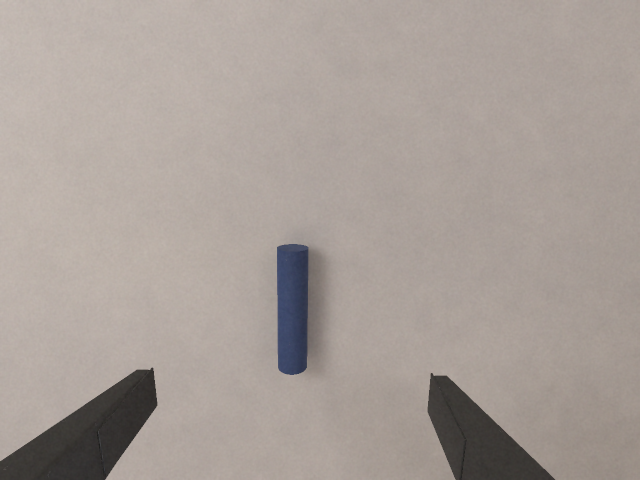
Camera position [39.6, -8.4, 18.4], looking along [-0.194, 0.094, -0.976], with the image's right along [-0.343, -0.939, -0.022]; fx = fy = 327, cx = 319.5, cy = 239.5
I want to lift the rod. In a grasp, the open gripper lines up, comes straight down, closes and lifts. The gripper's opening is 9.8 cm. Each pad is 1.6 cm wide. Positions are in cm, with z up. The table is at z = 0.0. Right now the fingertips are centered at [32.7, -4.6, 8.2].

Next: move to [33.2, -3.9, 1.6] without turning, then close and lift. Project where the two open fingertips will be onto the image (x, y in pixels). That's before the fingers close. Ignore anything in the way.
[200, 306] and [377, 309]

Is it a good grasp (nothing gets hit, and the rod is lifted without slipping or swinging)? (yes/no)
no

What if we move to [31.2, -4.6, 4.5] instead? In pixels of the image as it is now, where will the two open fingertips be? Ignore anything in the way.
[208, 362] and [414, 366]

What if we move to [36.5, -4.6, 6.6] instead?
[133, 278] and [388, 281]
